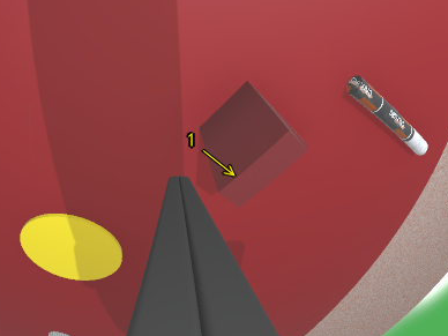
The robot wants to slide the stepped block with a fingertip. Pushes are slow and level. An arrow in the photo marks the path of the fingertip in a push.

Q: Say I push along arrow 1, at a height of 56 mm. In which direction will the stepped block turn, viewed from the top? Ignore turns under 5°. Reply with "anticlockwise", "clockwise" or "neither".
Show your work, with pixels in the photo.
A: The push goes from (203, 150) to (234, 175).
In the photo, it goes mostly right.
The center of mass is at (252, 140). Projected to the push's height, it's at (268, 167).
The push's line passes below the center of mass.
Pushing right, below the center of mass, turns it counterclockwise.
Answer: anticlockwise
